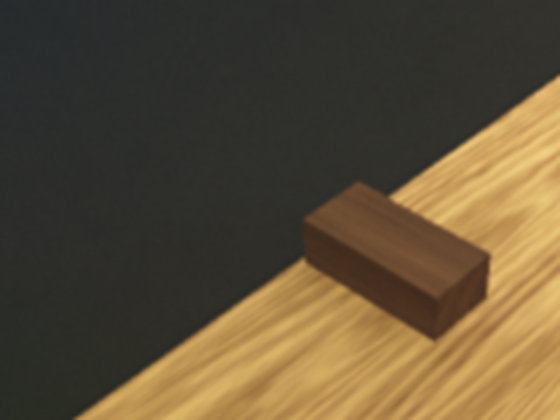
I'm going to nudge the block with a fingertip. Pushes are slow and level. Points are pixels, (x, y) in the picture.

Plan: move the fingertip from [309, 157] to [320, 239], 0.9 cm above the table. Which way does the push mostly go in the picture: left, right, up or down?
down

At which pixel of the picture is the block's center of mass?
[395, 258]

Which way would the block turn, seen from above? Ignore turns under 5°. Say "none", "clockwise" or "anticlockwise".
anticlockwise
